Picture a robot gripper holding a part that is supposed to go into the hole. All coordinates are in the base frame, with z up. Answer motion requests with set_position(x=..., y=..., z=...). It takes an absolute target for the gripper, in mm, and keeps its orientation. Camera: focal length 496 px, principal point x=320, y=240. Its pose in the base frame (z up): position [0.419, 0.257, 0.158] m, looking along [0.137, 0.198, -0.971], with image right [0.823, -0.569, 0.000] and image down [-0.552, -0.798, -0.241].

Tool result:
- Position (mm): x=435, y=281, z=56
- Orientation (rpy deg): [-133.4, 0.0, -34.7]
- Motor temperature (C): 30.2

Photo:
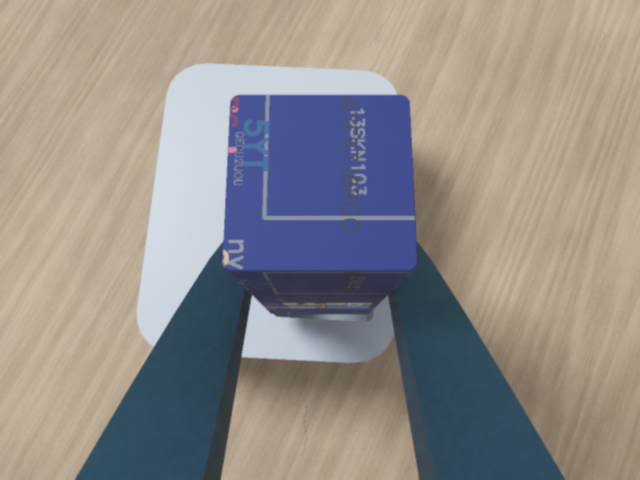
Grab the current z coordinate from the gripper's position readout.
56 mm
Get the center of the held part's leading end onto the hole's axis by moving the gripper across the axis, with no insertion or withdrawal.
set_position(x=436, y=280, z=56)
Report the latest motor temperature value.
30.2 C
